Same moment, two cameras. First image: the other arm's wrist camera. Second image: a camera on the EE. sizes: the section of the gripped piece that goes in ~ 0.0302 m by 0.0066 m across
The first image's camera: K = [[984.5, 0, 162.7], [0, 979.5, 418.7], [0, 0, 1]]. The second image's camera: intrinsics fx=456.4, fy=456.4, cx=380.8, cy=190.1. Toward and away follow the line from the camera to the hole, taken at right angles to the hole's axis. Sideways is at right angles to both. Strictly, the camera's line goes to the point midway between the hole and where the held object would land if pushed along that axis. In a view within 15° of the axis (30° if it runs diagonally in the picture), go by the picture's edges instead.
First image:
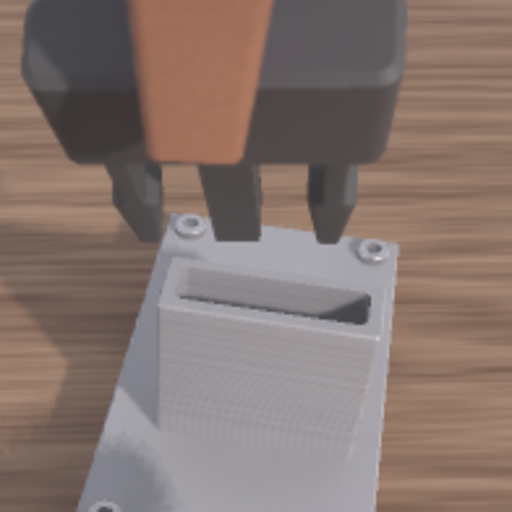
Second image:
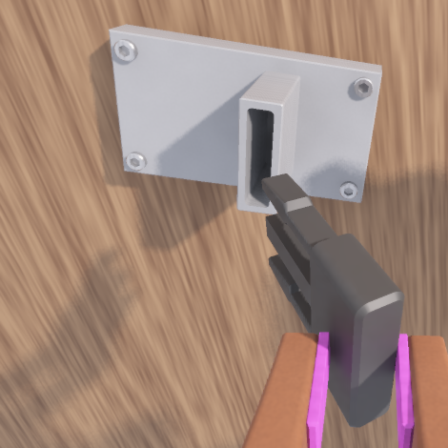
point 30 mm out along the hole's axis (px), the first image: (292, 137)
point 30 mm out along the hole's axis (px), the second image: (229, 212)
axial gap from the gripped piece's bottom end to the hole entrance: 22.9 mm
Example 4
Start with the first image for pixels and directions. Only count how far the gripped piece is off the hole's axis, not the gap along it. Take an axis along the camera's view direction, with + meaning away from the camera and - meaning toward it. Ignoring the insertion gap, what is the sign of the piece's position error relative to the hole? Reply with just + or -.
-
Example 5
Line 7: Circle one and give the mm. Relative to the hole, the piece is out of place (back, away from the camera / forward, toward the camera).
Forward, toward the camera, 9.8 mm
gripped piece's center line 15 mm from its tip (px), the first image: (232, 178)
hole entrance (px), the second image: (258, 160)
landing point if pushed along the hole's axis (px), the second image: (292, 181)
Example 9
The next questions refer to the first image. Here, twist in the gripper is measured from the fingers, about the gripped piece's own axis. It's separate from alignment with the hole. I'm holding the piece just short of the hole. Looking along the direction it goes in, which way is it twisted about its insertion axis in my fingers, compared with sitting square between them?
Clockwise
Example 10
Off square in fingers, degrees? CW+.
+2°
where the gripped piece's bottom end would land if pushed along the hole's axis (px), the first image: (229, 335)
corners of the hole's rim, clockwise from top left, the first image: (181, 266), (371, 293), (368, 326), (172, 297)
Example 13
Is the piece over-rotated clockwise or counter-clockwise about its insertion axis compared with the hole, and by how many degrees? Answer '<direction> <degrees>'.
counter-clockwise 7
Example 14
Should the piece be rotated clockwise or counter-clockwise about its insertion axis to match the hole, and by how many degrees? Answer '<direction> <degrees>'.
clockwise 7
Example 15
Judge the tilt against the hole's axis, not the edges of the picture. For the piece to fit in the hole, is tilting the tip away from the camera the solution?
No
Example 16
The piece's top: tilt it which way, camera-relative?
Away from the camera.
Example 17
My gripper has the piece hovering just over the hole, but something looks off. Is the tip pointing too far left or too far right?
Too far right.
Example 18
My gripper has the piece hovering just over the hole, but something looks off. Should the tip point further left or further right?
Further left.
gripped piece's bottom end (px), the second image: (278, 221)
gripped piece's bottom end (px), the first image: (239, 220)
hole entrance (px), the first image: (272, 295)
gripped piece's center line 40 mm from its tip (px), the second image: (353, 333)
